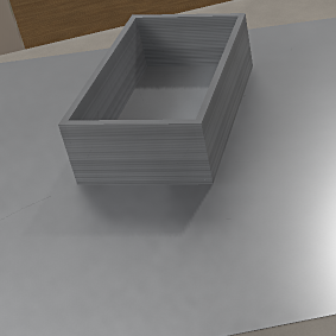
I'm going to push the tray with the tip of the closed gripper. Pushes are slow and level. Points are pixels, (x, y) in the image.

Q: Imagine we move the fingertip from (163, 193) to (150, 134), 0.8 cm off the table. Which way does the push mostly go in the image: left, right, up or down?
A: up

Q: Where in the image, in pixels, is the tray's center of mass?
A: (170, 98)

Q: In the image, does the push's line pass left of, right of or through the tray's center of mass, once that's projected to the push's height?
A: Left of it

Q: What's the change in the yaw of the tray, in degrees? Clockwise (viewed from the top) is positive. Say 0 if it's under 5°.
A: 12
